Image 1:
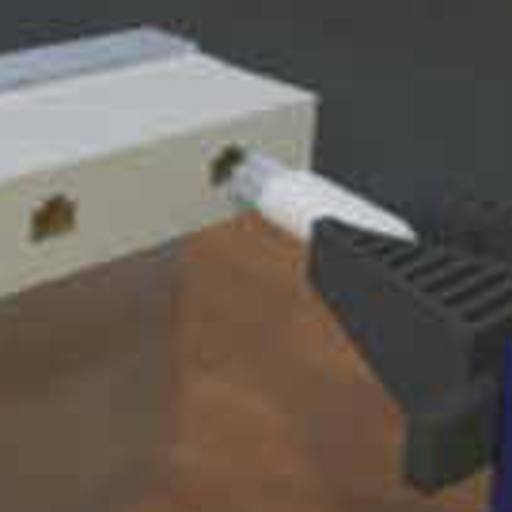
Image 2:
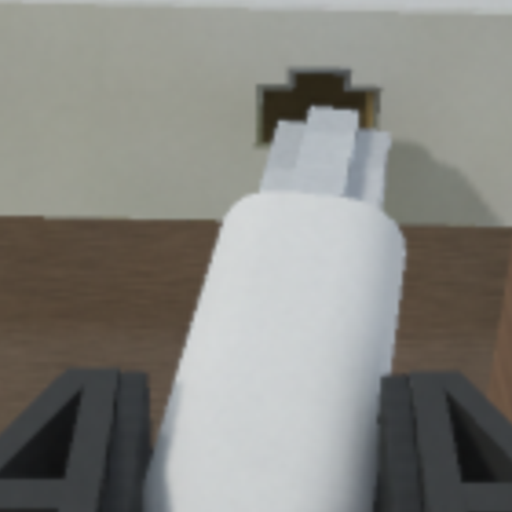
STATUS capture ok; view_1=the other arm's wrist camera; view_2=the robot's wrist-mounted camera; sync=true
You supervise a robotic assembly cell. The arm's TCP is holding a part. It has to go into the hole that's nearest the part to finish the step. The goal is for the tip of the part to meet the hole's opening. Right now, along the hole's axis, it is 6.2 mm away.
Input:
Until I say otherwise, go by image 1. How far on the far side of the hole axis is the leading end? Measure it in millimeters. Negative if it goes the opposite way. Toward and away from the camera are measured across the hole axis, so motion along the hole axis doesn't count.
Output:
1.3
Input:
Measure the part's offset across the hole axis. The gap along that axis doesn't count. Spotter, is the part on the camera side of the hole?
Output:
No
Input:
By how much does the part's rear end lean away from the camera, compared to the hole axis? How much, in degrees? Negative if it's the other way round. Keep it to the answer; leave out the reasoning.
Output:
-8
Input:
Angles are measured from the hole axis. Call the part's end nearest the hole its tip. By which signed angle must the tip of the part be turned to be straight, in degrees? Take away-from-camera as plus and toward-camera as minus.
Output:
-8°
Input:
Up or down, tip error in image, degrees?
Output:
Up 5°
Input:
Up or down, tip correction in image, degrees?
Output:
Down 5°
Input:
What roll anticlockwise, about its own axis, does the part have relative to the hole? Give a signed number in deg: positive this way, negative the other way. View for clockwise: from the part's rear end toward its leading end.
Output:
1
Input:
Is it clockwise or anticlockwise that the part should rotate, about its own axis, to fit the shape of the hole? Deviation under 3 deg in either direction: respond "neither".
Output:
neither
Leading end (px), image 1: (250, 174)
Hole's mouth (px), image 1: (229, 168)
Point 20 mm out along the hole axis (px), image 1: (286, 192)
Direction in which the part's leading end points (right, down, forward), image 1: [-0.54, -0.24, 0.81]
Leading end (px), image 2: (333, 150)
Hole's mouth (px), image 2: (317, 117)
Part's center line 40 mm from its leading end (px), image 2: (271, 437)
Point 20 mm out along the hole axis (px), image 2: (322, 233)
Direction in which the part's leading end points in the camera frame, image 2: [0.16, -0.59, 0.79]
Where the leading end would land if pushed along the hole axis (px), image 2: (331, 117)
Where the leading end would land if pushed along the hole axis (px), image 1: (233, 167)
